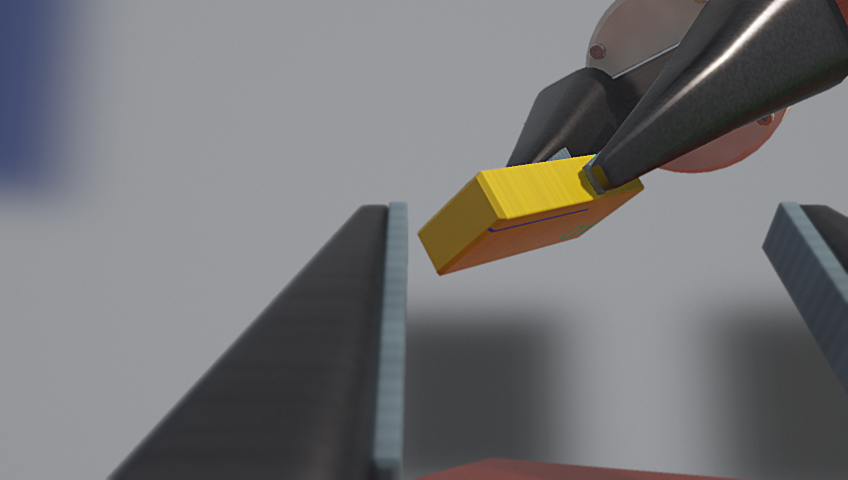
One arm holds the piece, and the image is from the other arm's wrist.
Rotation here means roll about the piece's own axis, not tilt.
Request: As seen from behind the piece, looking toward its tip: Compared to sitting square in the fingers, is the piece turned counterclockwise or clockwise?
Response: Clockwise
